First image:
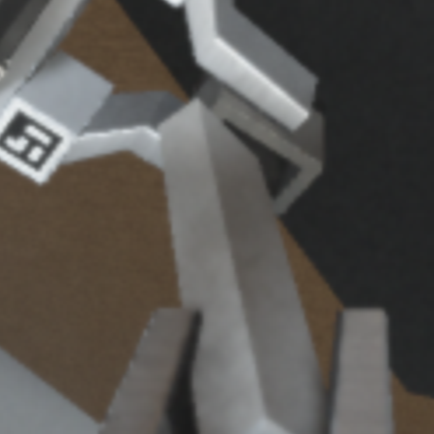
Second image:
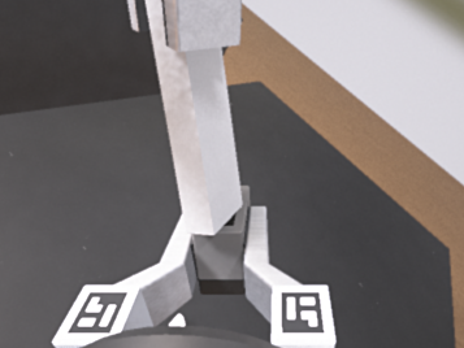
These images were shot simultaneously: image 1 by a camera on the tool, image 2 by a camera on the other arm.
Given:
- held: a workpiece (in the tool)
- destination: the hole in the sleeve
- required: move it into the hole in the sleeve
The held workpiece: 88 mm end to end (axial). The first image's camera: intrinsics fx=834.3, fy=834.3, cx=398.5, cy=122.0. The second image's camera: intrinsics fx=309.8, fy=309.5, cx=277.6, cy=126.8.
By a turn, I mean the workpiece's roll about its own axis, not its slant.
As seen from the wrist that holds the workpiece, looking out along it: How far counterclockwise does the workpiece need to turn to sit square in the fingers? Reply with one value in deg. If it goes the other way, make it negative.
-31

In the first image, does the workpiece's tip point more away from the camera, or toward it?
away

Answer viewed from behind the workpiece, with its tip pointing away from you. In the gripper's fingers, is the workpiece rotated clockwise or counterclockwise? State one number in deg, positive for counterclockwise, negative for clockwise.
31
